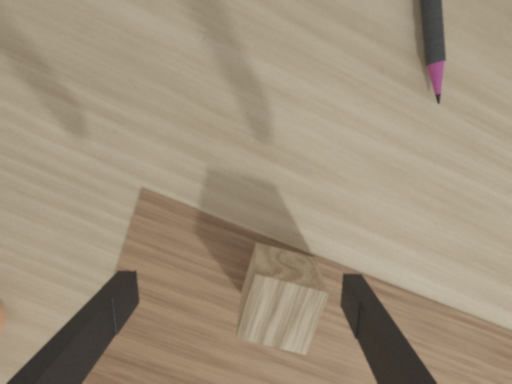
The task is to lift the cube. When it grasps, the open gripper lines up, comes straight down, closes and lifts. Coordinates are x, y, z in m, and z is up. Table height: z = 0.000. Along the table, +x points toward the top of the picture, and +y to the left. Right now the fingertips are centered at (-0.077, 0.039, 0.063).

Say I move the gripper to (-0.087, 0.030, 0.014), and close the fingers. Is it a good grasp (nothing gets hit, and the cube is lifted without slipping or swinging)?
Yes.

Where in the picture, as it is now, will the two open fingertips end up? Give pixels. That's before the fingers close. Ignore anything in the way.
(182, 260) and (331, 262)

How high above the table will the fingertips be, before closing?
0.014 m
